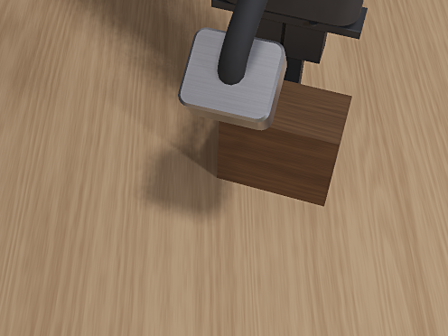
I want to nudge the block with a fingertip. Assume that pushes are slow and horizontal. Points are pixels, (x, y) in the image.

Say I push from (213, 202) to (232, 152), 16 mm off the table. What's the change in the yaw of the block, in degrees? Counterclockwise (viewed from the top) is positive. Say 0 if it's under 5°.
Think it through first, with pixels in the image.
In the image, it goes mostly up.
The center of mass is at (281, 138). Projected to the push's height, it's at (279, 154).
The push's line passes left of the center of mass.
Pushing up, left of the center of mass, turns it clockwise.
Answer: -20
